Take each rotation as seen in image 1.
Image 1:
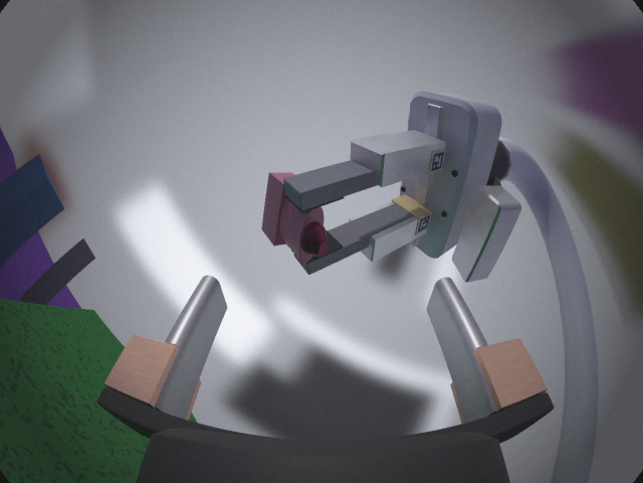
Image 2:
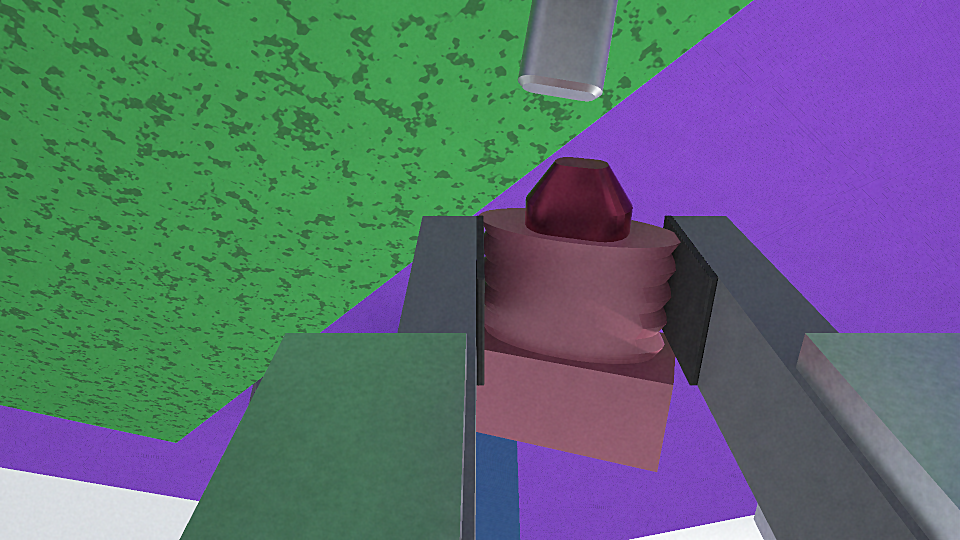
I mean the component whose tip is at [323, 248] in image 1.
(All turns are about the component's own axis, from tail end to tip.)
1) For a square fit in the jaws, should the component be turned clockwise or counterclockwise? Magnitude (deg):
Counterclockwise, 18 degrees
